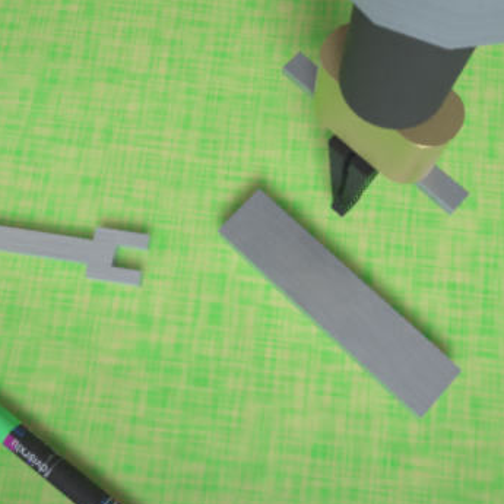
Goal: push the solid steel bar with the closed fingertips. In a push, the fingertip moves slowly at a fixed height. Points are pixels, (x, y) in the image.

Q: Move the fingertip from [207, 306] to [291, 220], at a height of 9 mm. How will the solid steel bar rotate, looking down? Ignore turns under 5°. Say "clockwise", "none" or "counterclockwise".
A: clockwise
